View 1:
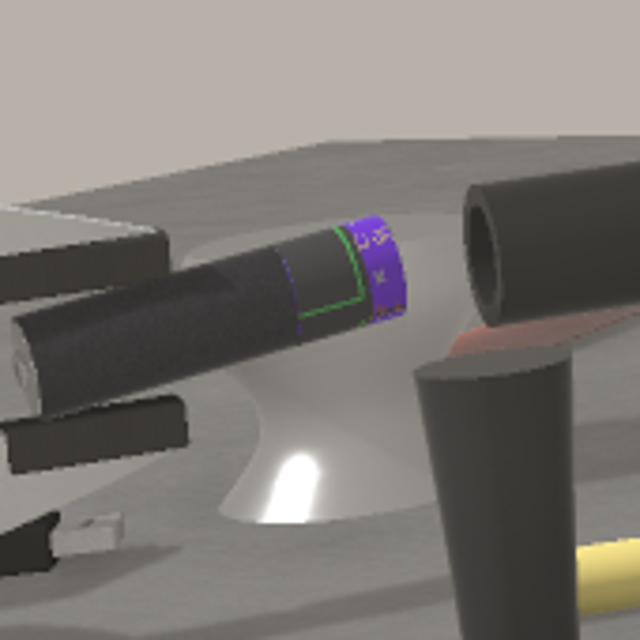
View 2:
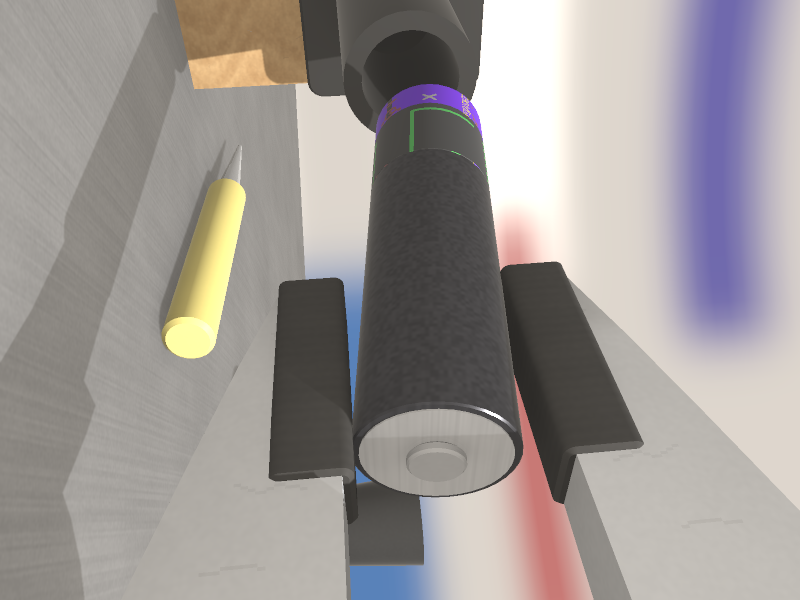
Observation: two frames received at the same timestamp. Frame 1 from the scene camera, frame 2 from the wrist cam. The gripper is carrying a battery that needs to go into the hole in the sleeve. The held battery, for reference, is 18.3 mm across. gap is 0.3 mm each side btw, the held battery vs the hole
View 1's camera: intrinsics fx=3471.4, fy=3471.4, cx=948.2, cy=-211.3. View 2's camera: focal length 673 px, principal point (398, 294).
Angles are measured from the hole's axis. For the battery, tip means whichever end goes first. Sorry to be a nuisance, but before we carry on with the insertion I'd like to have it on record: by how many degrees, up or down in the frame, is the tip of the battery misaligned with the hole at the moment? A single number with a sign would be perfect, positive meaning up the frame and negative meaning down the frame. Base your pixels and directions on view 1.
+7°

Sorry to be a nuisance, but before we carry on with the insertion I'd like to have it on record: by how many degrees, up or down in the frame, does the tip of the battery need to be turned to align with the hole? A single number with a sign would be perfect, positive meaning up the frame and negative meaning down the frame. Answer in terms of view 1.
-7°

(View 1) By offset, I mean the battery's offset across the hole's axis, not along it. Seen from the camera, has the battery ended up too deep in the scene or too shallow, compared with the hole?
Too shallow

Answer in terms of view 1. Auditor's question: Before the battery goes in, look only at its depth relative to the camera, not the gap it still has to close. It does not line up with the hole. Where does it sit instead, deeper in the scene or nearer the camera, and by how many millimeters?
Nearer the camera, 2 mm

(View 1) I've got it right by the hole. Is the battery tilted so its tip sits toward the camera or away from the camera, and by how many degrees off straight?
Tip away from the camera, 3°

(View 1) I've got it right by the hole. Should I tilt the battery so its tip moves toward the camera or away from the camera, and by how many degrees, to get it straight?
Tip toward the camera, 3°

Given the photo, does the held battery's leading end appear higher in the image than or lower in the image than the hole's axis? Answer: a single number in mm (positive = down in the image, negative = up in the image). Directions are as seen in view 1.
-1
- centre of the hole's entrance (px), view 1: (482, 256)
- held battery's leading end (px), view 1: (389, 265)
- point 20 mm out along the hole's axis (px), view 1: (372, 272)
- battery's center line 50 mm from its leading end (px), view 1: (112, 344)
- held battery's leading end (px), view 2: (428, 131)
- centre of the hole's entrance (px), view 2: (410, 79)
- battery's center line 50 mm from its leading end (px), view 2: (433, 348)
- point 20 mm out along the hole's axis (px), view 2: (423, 127)
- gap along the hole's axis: 17 mm
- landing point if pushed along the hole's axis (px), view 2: (416, 90)
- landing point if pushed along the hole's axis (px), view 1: (484, 250)

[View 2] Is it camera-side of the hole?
No.

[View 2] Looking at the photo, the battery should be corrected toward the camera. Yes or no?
Yes

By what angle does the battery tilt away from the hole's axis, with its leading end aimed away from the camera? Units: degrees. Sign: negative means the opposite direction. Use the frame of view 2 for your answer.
-2
